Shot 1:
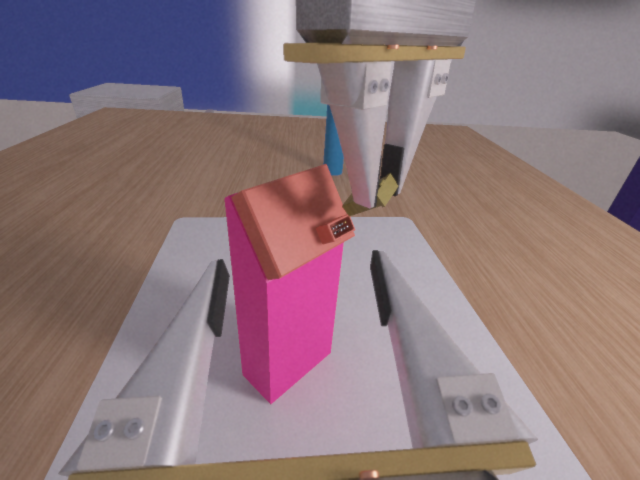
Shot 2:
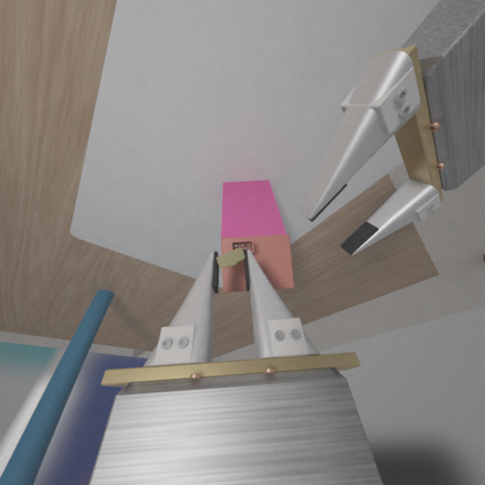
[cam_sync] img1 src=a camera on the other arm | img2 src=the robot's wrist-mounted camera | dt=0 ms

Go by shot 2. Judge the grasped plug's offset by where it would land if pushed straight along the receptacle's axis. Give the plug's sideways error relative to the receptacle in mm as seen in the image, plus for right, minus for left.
-9.0 mm

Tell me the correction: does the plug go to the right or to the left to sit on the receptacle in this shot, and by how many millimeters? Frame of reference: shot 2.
To the right, 9.0 millimeters

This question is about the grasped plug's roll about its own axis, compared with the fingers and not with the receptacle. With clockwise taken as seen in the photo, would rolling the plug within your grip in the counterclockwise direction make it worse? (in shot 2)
Yes

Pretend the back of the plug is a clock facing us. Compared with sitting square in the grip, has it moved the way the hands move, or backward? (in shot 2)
It has moved backward, 21°.

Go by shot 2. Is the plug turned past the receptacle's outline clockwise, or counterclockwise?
counterclockwise

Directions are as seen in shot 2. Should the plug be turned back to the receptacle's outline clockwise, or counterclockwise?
clockwise

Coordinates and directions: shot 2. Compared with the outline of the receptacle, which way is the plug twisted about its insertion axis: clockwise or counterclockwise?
It's twisted counterclockwise.

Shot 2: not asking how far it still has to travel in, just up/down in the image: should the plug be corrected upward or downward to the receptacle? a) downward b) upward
b

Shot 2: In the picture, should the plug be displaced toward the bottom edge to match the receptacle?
No

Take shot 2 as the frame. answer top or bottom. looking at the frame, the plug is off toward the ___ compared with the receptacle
bottom
